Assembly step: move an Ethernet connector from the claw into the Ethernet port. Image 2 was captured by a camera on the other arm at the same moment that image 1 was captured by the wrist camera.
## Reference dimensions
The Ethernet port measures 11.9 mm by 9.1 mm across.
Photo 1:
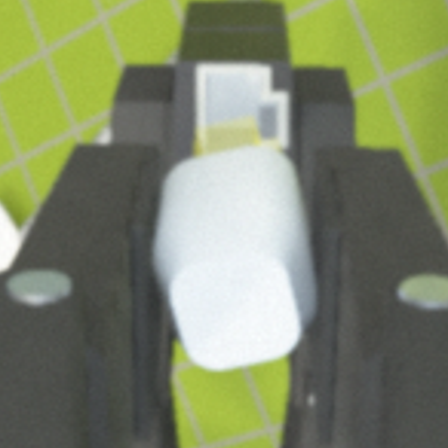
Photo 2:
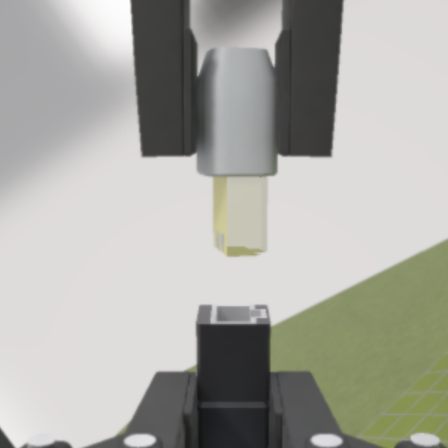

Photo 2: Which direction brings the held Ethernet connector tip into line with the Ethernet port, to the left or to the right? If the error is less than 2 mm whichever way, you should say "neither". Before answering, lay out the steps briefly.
Tip at [236, 251], Ethernet port at [233, 313]
Gap along the axis ≈ 13.1 mm
Pushed straight in, it lands at [236, 315]
Its miss has a component of 2.9 px to the right
Scale that way ≈ 4.98 px/mm
Offset = 2.9 / 4.98 = 0.6 mm
Answer: neither
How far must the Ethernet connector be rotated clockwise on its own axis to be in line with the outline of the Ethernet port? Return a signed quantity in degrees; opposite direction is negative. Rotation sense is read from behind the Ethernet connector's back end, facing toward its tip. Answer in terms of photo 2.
+14
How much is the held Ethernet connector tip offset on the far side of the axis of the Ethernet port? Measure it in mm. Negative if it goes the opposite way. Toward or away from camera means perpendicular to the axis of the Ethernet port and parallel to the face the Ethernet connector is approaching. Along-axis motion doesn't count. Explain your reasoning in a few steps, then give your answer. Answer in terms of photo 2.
Photo 2: tip at [236, 251], Ethernet port at [233, 313]
Photo 1: tip at [237, 166], Ethernet port at [233, 119]
Let g be the gap along the axis, d the offset away from photo 2's camera, and s the offset to the right in photo 2
s ≈ 0.6 mm
In photo 2 it looks 12.2 mm out along the axis: 0.96 g + 0.26 d = 12.2
In photo 1 it looks 5.5 mm out along the axis: 0.3 g - 0.95 d - 0.01 s = 5.5
Solving: g = 13.2 mm, d = -1.6 mm
Answer: -1.6
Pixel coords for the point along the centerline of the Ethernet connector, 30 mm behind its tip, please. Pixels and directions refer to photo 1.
[235, 271]
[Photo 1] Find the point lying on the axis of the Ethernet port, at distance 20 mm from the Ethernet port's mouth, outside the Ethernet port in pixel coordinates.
[231, 174]
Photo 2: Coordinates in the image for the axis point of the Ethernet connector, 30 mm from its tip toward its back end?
[236, 96]
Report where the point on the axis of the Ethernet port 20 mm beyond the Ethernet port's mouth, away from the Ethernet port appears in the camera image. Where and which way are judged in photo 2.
[233, 215]
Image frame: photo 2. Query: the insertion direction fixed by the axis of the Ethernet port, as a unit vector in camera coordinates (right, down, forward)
[0.00, 0.93, 0.36]
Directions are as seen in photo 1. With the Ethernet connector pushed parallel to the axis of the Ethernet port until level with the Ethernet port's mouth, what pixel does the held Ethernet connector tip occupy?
[237, 132]
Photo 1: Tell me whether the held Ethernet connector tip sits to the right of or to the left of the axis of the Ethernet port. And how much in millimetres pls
Right, 0.6 mm
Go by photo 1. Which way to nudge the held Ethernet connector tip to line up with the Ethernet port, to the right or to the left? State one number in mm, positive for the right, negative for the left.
-0.6
